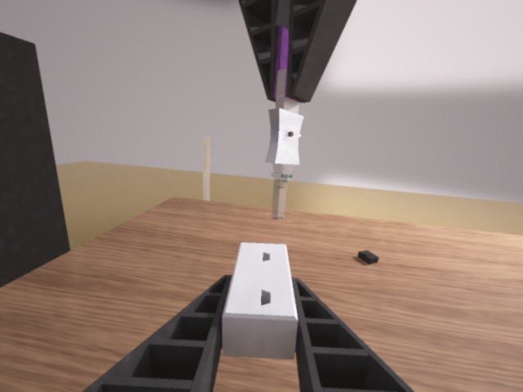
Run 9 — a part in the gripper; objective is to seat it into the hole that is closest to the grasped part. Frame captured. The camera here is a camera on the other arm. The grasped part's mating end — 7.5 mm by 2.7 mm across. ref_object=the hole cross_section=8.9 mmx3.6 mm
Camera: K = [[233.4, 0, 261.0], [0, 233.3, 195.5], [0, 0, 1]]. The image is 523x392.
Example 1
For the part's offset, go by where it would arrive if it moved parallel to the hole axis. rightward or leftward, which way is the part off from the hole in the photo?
rightward
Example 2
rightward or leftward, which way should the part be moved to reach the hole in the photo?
leftward
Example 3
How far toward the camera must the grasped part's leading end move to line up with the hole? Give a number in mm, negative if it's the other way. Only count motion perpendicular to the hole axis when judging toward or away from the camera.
-1.4
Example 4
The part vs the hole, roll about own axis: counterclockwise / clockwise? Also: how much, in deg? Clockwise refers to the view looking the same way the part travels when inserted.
Hard to tell from this view: probably between 62° clockwise and 33° clockwise. A closer look or another angle would help.
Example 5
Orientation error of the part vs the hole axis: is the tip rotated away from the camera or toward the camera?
toward
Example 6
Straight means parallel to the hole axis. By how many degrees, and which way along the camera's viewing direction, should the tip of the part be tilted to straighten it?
7° away from the camera
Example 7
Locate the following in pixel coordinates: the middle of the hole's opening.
(266, 256)
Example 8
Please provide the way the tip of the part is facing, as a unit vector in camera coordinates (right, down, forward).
[-0.07, 0.99, 0.14]
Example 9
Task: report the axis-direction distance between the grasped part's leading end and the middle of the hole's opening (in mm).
21.4 mm
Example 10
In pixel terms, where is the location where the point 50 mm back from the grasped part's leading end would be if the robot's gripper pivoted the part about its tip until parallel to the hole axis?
(285, 104)
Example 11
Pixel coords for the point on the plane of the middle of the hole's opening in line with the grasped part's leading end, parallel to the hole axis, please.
(276, 258)
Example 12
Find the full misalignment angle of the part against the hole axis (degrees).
8°
